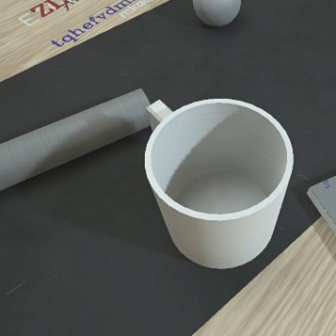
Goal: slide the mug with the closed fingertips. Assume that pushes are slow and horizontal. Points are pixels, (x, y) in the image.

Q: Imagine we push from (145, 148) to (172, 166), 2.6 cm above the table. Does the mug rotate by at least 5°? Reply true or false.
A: false
